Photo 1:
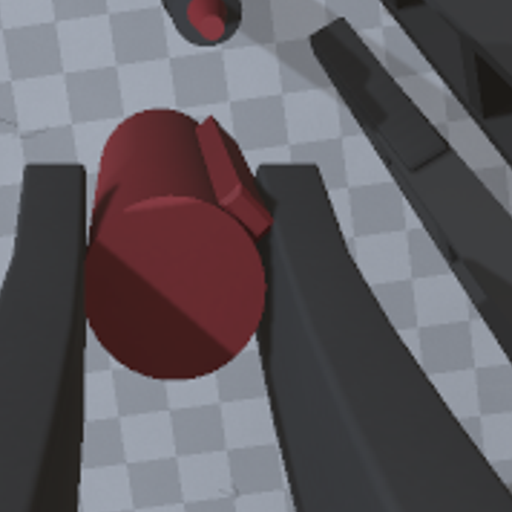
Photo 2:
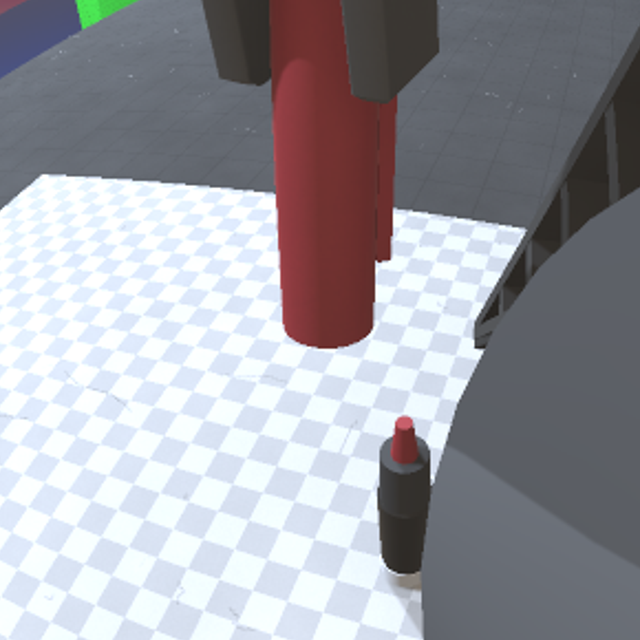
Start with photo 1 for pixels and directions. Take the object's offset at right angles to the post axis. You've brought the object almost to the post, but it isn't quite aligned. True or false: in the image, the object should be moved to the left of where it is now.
False
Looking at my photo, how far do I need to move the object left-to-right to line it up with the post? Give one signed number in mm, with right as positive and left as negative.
+10.5 mm
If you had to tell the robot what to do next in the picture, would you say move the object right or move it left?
I'd say move it right.
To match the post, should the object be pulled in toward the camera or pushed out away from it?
Pulled in
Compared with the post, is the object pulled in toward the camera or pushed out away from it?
Pushed out
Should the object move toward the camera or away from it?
toward
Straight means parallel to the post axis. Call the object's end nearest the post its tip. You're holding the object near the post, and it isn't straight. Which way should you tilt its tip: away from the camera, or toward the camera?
toward
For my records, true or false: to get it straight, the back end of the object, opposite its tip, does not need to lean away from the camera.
False
